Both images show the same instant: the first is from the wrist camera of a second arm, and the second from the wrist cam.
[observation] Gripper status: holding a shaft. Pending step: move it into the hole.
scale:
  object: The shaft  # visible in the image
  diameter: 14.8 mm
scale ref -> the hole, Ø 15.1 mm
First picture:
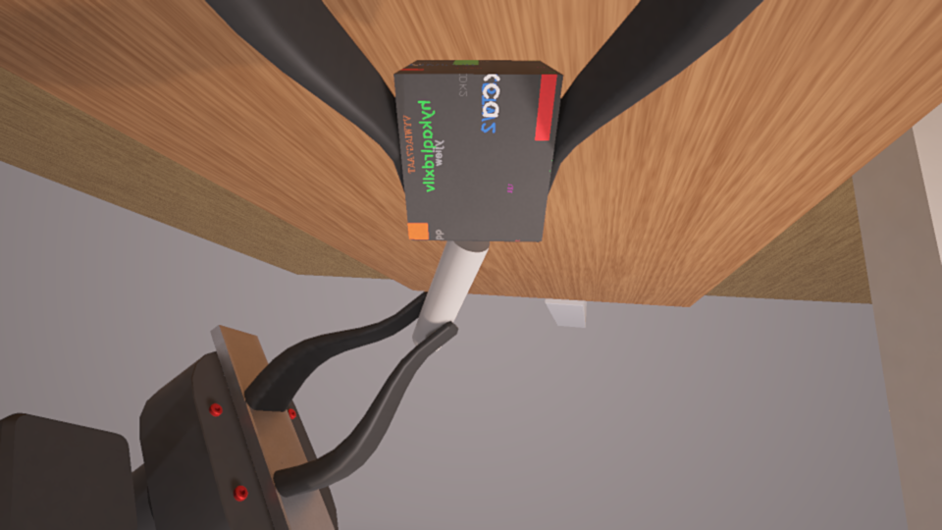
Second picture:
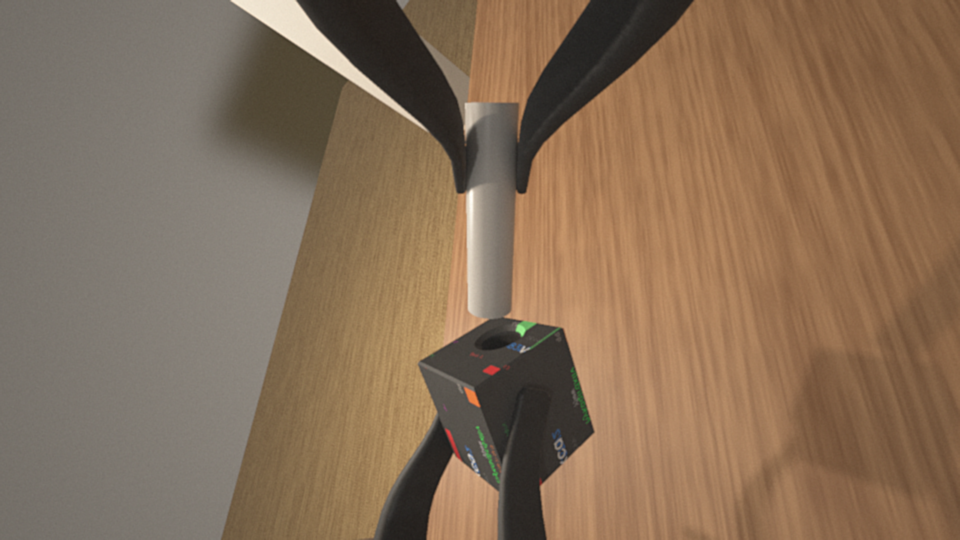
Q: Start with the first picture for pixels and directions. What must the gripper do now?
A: Tilt the shaft's back end 18° to the right and 10° nearer to the camera, pivoting on its tip. Move the shaft 2 mm to the right and 1 mm further from the camera. Then slide it straight in.
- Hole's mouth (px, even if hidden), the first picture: (475, 206)
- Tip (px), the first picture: (470, 238)
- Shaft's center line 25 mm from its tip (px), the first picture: (450, 284)
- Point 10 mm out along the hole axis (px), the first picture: (474, 232)
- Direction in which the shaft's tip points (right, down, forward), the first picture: [0.31, -0.68, -0.66]
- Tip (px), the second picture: (489, 307)
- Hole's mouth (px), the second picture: (499, 336)
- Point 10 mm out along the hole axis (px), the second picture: (490, 311)
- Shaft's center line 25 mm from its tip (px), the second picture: (490, 237)
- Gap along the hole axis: 12 mm
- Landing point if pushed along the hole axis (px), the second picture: (500, 338)
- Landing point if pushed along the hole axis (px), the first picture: (470, 207)
